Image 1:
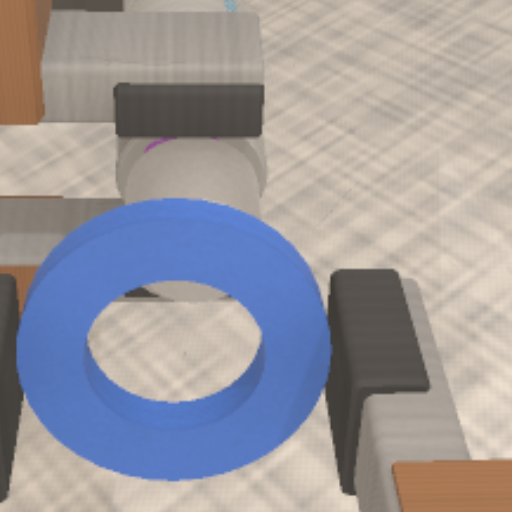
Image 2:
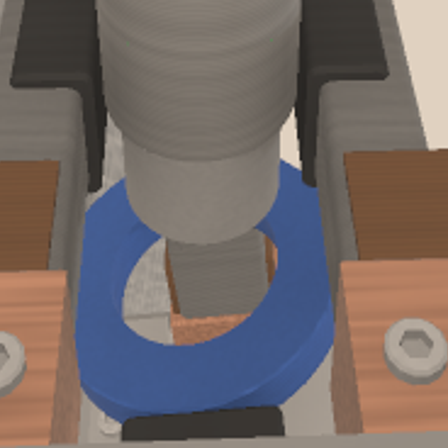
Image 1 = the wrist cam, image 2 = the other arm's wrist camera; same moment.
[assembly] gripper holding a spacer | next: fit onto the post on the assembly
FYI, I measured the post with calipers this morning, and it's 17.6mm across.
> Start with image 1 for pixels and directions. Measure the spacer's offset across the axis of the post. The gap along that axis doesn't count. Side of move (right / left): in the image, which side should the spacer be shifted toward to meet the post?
Right
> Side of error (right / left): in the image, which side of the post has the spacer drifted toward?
Left
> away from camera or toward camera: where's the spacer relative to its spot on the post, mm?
away from camera, 1.2 mm
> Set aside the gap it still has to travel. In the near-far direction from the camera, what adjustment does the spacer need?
Move it nearer the camera.
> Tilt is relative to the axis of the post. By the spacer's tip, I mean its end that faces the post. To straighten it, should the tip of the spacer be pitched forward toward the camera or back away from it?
The tip should be pitched forward toward the camera.
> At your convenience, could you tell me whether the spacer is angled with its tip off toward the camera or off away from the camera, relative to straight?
Away
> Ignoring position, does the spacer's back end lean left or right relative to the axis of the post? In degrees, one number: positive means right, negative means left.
0
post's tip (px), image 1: (195, 264)
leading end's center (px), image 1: (174, 331)
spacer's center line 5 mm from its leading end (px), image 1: (174, 356)
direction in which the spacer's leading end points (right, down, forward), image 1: [-0.05, -0.42, 0.91]
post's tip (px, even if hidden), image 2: (202, 189)
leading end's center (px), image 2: (193, 263)
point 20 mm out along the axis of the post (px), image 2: (204, 294)
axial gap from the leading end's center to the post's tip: 0.0099 m
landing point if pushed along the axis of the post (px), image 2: (191, 209)
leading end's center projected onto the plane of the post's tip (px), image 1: (173, 271)
